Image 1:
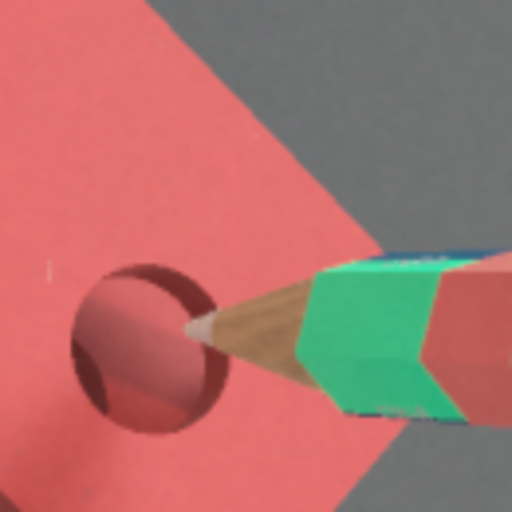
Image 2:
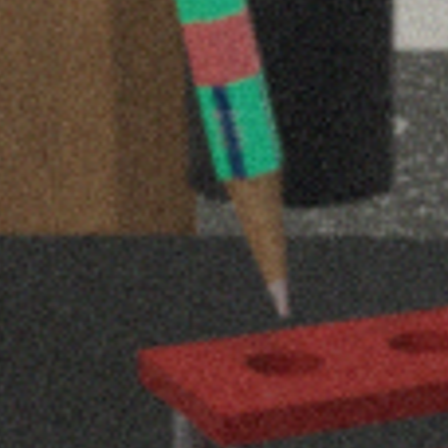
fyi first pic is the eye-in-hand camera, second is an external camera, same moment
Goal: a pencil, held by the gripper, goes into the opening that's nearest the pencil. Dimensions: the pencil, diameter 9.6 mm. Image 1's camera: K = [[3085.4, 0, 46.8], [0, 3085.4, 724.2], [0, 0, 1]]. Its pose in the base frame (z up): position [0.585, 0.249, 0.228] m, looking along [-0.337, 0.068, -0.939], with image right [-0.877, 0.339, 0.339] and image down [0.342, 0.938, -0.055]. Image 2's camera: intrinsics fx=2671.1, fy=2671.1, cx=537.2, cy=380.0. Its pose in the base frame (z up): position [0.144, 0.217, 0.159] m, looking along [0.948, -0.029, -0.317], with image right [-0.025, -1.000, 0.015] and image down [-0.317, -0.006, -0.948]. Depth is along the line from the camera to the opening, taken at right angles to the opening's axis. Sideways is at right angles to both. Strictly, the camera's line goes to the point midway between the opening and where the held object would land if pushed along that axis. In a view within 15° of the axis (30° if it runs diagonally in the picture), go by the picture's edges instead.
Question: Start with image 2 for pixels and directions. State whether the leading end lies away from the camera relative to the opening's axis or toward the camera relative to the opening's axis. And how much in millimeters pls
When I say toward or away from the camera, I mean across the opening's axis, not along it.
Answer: away, 0.1 mm
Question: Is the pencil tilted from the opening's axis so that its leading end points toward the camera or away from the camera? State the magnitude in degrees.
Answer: away, 1 deg
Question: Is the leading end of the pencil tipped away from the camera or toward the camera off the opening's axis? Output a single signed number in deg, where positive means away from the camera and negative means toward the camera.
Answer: 1
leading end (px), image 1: [190, 329]
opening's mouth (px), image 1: [151, 349]
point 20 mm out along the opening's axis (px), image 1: [276, 292]
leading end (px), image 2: [284, 315]
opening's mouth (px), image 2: [284, 363]
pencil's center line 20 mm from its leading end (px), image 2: [252, 179]
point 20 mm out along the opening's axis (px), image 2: [282, 226]
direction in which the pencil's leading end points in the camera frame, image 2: [0.19, 0.92, 0.34]
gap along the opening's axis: 7.1 mm
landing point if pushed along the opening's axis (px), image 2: [285, 363]
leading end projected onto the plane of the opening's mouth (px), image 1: [149, 348]
